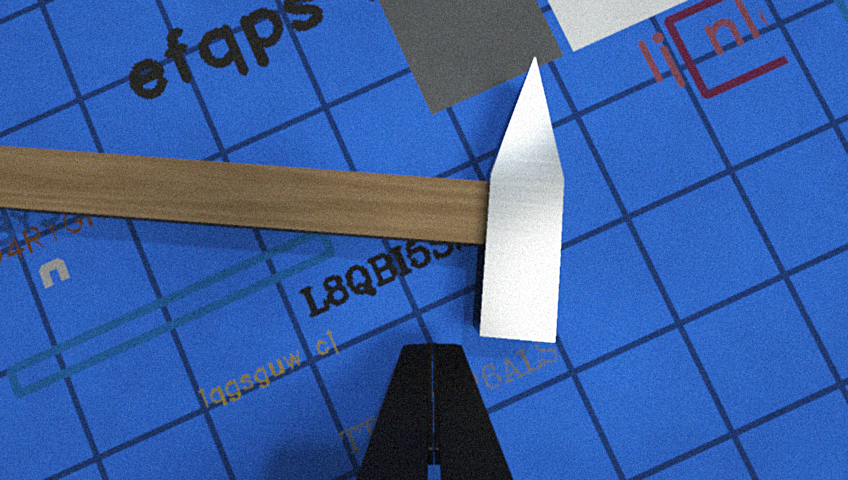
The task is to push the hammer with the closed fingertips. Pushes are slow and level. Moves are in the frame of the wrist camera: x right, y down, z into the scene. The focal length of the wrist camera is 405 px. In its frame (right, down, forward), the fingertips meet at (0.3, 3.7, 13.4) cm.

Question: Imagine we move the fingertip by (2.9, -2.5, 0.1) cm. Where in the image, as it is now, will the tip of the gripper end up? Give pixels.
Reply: (518, 274)

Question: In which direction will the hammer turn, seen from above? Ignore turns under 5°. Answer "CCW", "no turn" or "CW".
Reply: CCW

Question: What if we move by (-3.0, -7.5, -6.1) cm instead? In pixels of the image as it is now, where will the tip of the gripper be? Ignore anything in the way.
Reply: (271, 30)
